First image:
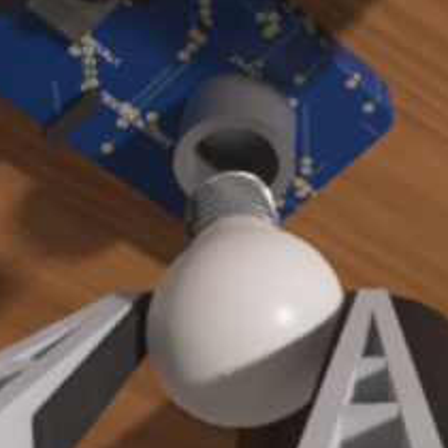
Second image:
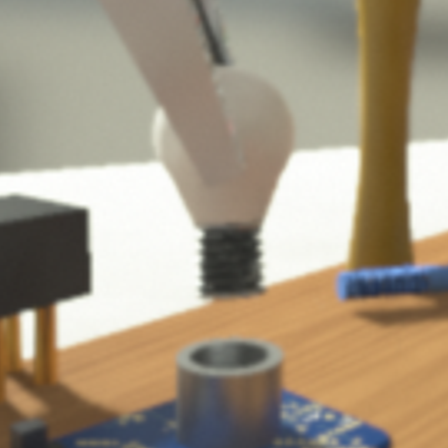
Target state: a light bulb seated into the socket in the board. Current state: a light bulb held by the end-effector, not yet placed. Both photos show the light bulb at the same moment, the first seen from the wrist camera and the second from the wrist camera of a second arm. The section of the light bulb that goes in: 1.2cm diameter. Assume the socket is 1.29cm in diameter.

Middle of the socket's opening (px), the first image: (234, 165)
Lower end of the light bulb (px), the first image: (229, 206)
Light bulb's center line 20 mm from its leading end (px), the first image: (243, 293)
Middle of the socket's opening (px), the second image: (230, 355)
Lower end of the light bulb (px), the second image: (231, 295)
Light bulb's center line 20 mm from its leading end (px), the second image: (227, 171)
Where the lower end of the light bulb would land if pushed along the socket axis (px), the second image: (230, 355)
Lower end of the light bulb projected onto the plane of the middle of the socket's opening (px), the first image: (234, 165)

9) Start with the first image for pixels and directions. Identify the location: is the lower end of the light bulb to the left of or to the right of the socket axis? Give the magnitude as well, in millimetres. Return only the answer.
0.1 mm left

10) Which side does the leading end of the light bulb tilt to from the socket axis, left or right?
Left

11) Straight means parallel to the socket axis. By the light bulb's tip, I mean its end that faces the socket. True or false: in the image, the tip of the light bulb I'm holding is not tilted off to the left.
False

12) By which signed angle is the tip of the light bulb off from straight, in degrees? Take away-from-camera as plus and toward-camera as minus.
+5°

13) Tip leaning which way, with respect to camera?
Away from the camera.

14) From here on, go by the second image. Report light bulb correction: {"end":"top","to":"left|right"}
{"end":"top","to":"right"}

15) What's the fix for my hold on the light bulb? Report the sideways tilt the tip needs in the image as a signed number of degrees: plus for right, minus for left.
-3°
